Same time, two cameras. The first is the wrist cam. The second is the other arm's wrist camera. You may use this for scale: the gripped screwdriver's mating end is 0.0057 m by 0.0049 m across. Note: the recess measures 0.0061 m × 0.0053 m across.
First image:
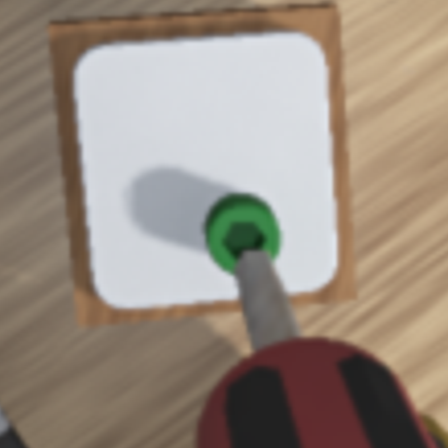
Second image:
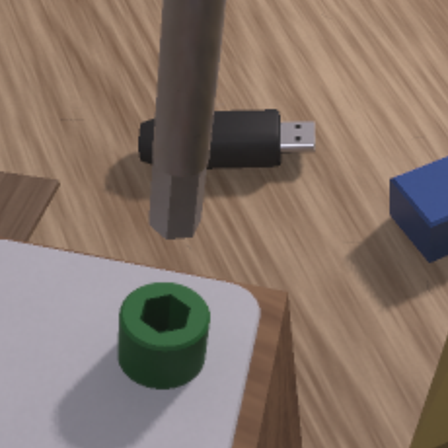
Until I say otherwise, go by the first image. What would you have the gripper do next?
Roll the gripped screwdriver 7 degrees counterclockwise, as seen from its tail end. Then push it straight in.

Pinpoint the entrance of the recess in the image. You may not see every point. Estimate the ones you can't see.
(244, 240)

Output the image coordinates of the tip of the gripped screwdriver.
(255, 269)

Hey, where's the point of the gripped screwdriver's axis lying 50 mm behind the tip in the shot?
(293, 398)

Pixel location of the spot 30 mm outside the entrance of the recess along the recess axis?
(261, 300)

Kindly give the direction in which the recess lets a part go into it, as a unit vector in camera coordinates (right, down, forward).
[-0.18, -0.20, 0.96]

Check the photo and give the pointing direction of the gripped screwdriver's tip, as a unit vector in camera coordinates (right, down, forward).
[-0.18, -0.20, 0.96]

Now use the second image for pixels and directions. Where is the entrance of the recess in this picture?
(165, 313)

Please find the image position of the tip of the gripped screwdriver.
(174, 224)

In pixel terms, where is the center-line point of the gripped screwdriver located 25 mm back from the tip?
(190, 42)

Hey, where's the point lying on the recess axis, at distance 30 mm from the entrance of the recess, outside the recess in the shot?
(181, 123)

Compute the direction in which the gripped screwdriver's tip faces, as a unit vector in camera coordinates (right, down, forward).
[-0.22, 0.67, 0.71]

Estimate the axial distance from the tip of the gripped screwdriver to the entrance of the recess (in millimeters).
15.0 mm

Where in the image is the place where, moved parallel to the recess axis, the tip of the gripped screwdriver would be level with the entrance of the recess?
(167, 311)

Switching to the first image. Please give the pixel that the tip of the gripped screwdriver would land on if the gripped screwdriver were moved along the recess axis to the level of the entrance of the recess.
(246, 241)
